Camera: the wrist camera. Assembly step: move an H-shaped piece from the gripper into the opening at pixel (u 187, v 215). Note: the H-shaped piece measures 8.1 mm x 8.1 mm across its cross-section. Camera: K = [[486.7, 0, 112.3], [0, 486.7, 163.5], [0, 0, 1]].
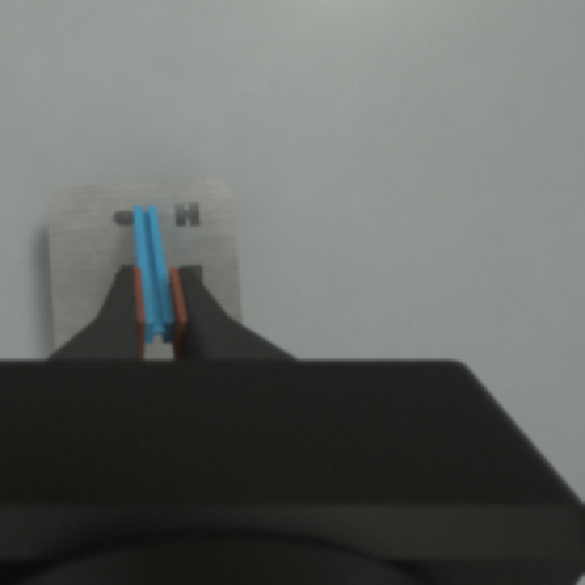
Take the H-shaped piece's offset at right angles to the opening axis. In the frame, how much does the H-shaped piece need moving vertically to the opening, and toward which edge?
0.8 mm, toward the bottom edge
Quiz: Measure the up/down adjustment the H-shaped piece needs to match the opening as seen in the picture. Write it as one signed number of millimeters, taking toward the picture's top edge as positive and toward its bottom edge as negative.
-0.8 mm
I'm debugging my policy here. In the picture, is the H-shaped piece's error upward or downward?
Upward
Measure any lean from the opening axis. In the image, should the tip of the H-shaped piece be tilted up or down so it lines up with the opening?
down
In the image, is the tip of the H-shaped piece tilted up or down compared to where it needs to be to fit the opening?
up
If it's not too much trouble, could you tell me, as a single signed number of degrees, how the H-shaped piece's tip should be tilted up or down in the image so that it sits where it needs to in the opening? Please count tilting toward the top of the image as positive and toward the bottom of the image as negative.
-25°
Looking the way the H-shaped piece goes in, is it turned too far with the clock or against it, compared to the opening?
With it
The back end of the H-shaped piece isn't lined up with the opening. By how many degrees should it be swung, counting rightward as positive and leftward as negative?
-7°
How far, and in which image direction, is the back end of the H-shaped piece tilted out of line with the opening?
7° to the right
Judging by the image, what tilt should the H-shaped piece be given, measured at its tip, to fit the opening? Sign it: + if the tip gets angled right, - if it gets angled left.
7°
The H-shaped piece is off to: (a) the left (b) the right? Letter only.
a
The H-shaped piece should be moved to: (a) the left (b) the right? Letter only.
b
